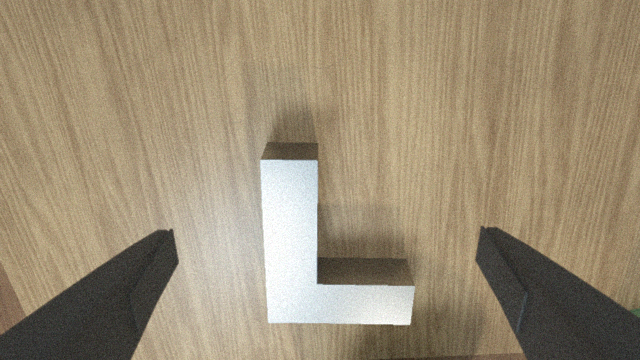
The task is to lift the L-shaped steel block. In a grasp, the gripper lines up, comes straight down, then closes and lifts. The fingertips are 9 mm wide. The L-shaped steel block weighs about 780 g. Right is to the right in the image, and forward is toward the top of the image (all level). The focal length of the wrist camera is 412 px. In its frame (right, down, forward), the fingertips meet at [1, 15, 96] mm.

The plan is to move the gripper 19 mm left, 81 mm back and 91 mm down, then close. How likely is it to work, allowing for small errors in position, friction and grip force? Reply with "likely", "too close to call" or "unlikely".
unlikely

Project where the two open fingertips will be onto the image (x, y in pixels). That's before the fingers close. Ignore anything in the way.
[220, 280] and [356, 279]

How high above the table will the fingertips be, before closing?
30 mm

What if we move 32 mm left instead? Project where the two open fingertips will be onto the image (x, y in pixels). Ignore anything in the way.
[38, 244] and [337, 242]

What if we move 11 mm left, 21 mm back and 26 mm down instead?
[179, 254] and [404, 252]

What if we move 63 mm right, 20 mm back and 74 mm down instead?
[392, 188] and [561, 186]

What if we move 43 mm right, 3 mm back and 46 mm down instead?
[350, 177] and [558, 175]

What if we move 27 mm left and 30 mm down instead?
[120, 189] and [353, 187]

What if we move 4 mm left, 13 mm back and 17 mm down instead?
[186, 252] and [434, 251]
